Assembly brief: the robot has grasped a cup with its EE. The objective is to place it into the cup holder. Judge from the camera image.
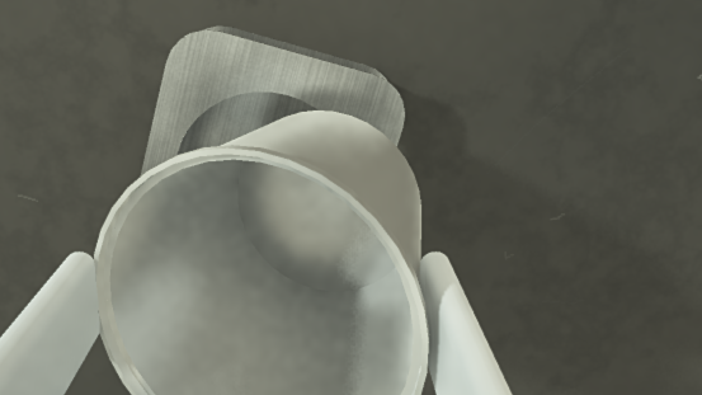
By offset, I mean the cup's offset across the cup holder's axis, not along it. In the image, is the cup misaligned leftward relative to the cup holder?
No
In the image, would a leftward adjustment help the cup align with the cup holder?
Yes
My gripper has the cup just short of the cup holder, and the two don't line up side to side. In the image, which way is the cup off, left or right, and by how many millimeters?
Right, 18 mm
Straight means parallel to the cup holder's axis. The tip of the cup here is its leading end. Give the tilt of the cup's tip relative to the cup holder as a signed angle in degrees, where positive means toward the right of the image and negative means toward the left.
+16°
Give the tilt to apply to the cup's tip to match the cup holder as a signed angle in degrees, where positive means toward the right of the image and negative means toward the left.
-16°
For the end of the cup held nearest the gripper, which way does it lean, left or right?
left
